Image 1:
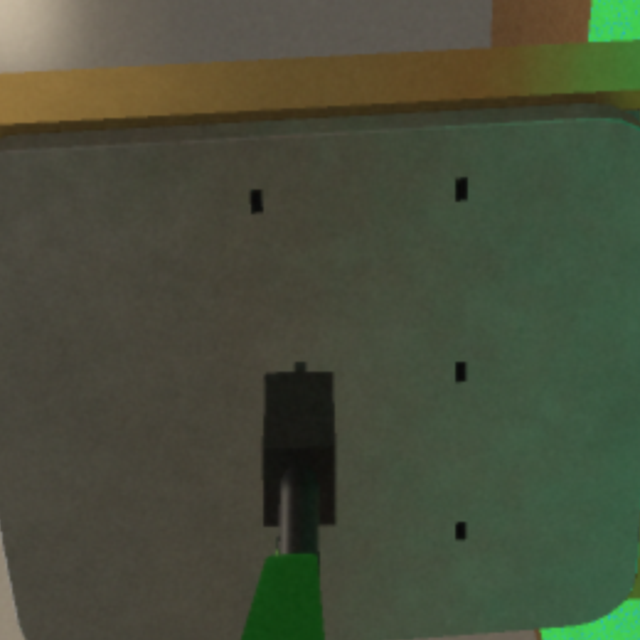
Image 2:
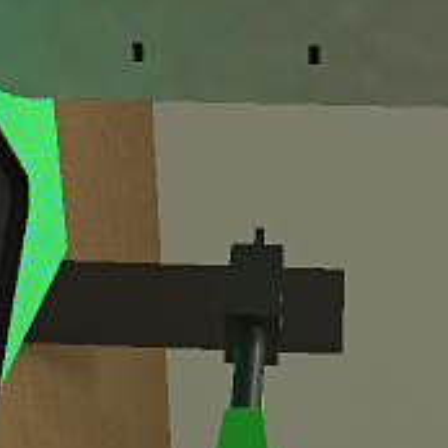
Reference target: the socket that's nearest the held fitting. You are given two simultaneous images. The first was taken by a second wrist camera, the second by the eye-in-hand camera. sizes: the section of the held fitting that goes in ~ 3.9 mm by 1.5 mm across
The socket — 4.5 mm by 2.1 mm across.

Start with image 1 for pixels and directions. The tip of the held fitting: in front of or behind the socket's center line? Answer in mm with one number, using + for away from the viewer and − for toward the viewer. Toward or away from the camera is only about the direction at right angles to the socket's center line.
-3.0
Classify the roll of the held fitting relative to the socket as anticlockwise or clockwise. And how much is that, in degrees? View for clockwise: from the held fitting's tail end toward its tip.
Can't tell exactly from this view: probably between 19 deg clockwise and 10 deg anticlockwise. A closer look or another angle would help.
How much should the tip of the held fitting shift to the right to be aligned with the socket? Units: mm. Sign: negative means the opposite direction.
-6.7
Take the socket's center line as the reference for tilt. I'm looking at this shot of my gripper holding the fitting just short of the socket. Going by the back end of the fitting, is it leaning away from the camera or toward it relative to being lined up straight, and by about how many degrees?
Toward the camera, 2°
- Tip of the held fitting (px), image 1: (300, 372)
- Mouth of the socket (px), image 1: (256, 201)
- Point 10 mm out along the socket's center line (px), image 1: (255, 228)
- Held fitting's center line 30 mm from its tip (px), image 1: (299, 529)
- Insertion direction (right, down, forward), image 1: [-0.07, -0.38, 0.92]
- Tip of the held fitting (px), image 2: (260, 235)
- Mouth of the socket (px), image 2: (314, 55)
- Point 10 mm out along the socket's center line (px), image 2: (312, 79)
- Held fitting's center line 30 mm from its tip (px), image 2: (248, 376)
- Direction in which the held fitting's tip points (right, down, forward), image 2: [0.05, -0.59, 0.81]
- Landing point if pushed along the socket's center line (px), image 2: (280, 65)
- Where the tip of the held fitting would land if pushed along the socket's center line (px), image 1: (294, 186)
